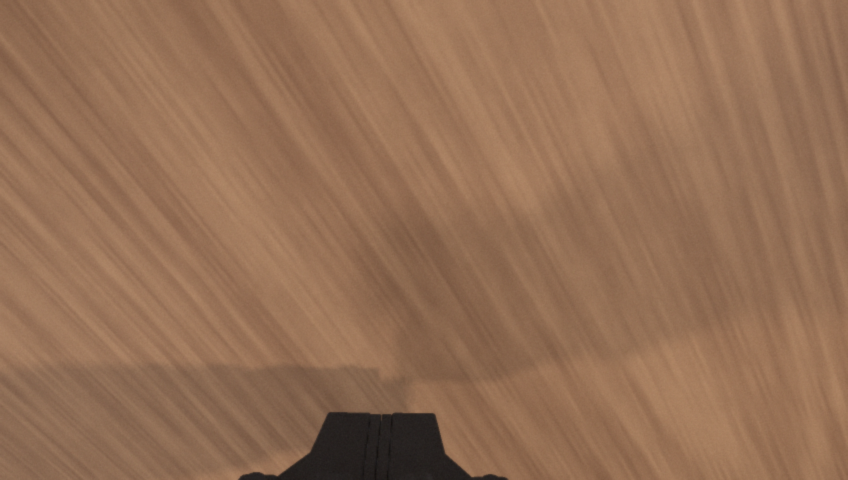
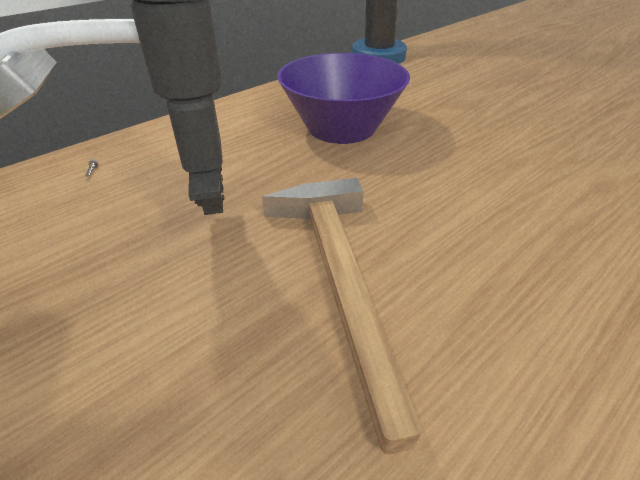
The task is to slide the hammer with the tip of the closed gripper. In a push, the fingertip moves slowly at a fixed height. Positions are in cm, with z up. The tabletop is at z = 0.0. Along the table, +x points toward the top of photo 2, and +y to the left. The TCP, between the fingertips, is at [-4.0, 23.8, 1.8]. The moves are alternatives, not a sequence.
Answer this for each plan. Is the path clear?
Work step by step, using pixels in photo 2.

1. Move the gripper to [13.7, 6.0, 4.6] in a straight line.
Path of the gripper's tip: [213, 205] to [395, 92]
Height above the table: 1.8 cm to 4.6 cm
After 12.1 cm, a finger hits the bowl at [315, 98].
Answer: No

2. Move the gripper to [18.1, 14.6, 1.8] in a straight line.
Path of the gripper's tip: [213, 205] to [319, 100]
Height above the table: 1.8 cm to 1.8 cm
After 12.6 cm, the body of the gripper hits the bowl at [282, 86].
Answer: No
